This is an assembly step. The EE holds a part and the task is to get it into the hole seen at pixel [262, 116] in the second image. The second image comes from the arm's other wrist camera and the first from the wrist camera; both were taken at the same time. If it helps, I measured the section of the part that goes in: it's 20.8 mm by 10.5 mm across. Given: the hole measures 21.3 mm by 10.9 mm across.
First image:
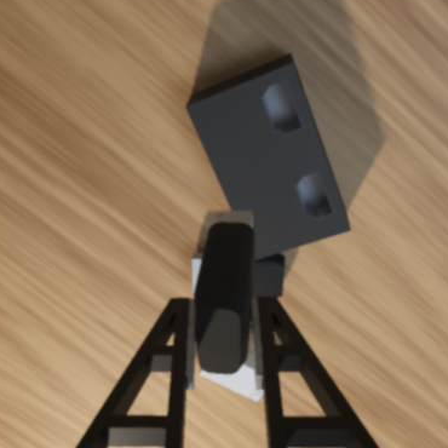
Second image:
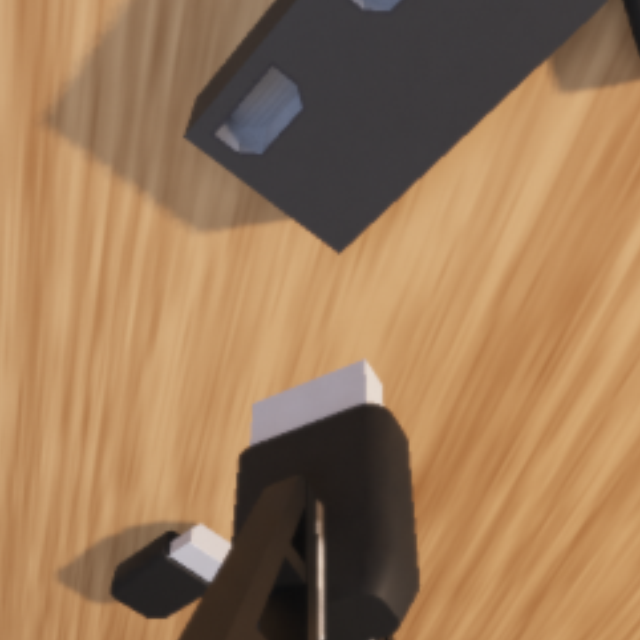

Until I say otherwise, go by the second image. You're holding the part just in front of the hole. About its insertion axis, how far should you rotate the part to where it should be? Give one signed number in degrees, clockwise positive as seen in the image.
-22.0°
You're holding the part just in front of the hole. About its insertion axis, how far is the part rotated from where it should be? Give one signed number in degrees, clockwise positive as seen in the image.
+22.0°
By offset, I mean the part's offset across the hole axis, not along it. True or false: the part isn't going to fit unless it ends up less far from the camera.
True
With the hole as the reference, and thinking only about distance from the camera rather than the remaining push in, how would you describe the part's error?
Further from the camera than the target
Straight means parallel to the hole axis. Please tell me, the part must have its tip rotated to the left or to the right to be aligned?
To the right.
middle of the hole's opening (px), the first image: (280, 109)
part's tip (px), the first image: (234, 239)
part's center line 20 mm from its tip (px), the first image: (228, 278)
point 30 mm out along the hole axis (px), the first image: (281, 132)
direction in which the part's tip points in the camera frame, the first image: [0.16, -0.55, 0.82]
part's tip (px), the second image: (322, 401)
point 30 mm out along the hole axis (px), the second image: (247, 187)
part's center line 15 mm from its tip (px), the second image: (322, 465)
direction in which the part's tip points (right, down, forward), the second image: [0.05, -0.70, 0.71]
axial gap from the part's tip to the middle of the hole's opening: 87.6 mm
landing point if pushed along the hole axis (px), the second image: (347, 141)
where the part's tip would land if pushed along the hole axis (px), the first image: (247, 141)
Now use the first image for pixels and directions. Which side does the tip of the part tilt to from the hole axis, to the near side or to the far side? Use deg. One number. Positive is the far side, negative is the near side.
-3.3
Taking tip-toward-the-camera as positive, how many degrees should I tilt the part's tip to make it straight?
-3.3 degrees
